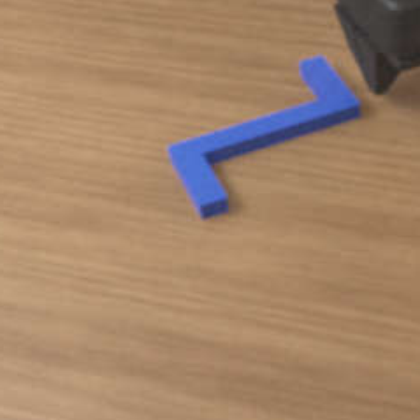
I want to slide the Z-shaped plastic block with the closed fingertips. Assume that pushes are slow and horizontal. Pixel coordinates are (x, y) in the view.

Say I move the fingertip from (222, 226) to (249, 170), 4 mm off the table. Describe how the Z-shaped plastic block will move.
It slides along with almost no turn.

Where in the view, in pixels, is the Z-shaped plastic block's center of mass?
(266, 131)

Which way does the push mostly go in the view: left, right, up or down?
up
